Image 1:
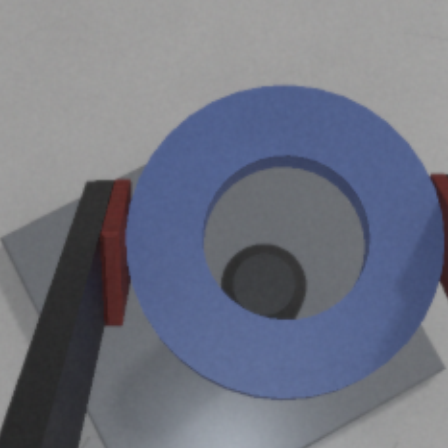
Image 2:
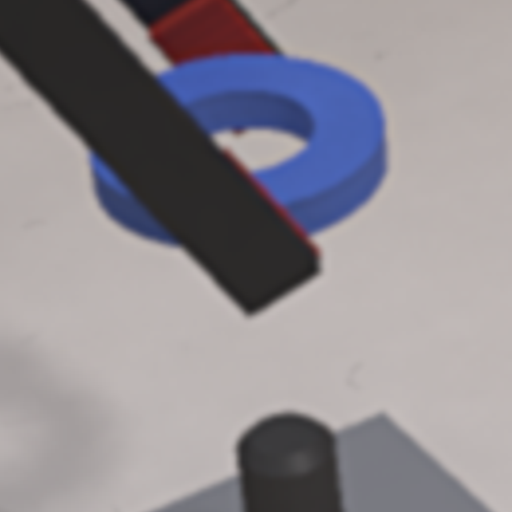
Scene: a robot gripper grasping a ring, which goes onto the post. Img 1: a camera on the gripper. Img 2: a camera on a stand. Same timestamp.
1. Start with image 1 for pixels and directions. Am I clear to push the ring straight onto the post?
Yes. It's lined up and straight, so guide it straight on.
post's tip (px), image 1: (264,284)
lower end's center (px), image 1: (284,245)
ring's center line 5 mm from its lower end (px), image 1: (286,237)
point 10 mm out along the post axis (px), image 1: (265,275)
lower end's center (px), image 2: (241,170)
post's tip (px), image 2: (284,433)
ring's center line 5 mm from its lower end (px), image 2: (237,138)
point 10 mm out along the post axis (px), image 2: (277,375)
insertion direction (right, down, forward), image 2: [0.01, 0.81, 0.58]
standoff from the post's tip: 44 mm
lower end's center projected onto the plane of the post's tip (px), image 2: (274,440)
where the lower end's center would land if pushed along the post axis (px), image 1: (272,292)
